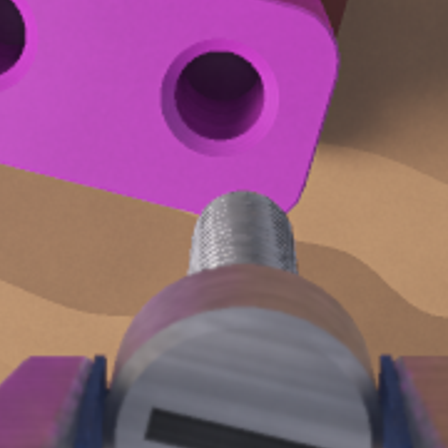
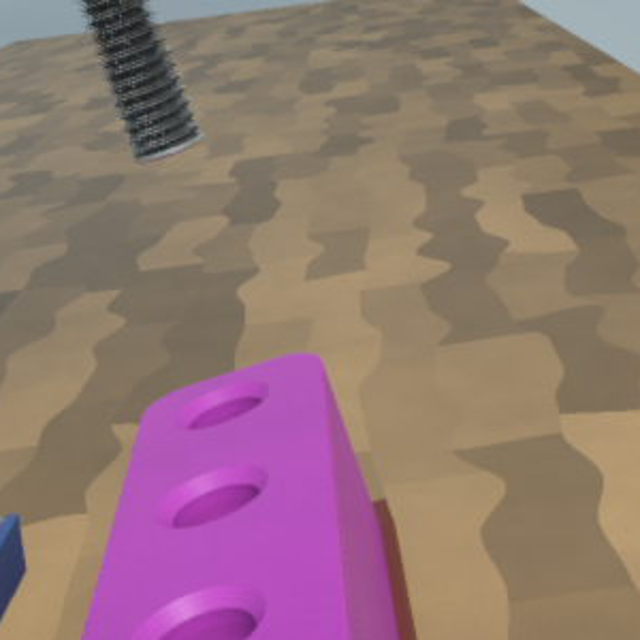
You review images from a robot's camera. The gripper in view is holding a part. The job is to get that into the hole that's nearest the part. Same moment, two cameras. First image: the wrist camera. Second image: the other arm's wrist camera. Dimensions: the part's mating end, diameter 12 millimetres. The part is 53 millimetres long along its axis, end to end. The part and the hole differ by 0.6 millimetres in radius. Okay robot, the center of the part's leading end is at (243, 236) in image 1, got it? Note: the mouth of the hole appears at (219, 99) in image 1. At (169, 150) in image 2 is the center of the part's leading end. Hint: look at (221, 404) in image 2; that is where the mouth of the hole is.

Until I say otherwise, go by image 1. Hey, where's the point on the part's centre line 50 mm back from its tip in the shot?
(243, 431)

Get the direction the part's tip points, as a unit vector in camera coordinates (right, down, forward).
[0.00, -0.40, 0.92]

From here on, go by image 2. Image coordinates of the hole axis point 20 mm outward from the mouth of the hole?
(177, 294)

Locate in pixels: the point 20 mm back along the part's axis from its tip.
(120, 20)

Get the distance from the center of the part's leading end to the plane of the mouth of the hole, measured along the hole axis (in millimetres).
40.7 mm

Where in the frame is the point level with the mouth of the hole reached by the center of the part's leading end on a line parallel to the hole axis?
(257, 382)

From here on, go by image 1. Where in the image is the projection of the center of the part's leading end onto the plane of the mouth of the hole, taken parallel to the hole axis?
(243, 149)

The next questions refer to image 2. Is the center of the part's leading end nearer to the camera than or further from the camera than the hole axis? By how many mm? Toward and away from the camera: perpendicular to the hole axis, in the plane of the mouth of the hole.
further, 4.2 mm

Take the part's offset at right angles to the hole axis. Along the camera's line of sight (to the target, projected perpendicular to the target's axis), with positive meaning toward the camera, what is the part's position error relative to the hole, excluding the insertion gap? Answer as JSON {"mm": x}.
{"mm": -4.2}

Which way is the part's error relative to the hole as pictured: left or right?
Right

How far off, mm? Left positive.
-7.1 mm

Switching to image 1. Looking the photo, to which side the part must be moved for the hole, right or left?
Left
